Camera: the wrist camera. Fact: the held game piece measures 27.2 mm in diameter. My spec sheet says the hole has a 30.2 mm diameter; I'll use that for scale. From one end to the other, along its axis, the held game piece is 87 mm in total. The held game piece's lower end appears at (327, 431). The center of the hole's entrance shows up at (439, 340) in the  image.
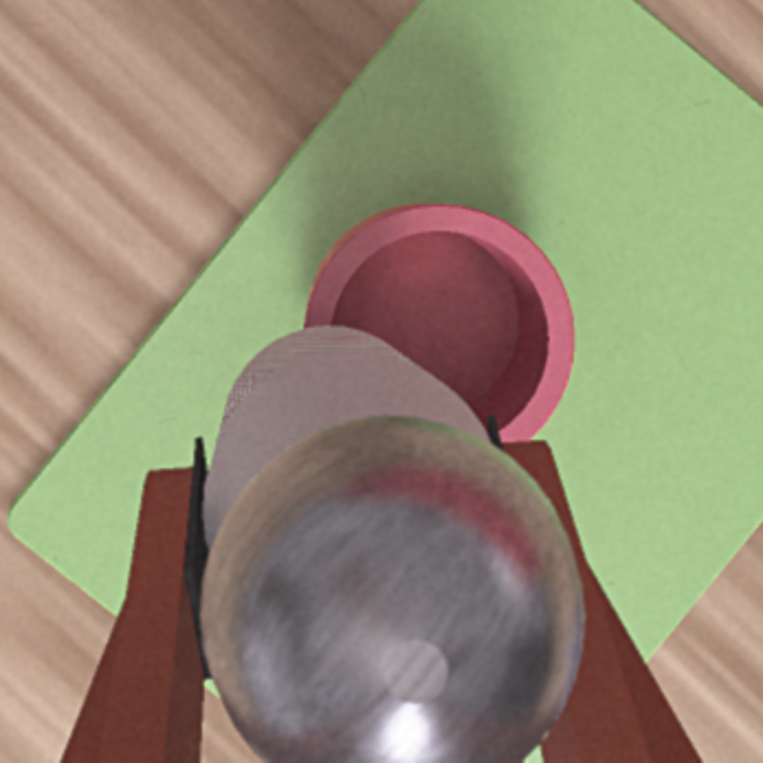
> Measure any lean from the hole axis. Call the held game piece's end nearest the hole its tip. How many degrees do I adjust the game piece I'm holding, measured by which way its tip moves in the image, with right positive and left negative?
3°
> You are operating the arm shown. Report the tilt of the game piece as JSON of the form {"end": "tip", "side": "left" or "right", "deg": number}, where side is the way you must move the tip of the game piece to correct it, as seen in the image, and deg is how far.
{"end": "tip", "side": "right", "deg": 3}
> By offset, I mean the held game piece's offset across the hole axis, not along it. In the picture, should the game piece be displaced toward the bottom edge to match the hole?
No
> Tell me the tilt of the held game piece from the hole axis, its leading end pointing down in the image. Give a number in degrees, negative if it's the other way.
+3
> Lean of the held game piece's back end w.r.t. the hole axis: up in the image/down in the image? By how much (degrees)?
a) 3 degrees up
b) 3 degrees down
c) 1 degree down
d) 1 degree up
a
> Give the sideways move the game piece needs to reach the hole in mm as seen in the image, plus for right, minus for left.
+15.3 mm
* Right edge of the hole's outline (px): (549, 340)
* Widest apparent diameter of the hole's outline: 220 px
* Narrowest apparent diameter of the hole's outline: 217 px
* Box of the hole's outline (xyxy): [329, 230, 549, 449]
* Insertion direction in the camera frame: [-0.02, -0.03, 1.00]
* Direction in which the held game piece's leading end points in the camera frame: [-0.08, 0.02, 1.00]
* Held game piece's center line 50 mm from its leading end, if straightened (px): (327, 547)
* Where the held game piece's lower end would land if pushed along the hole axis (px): (328, 416)
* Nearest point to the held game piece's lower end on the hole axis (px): (447, 350)
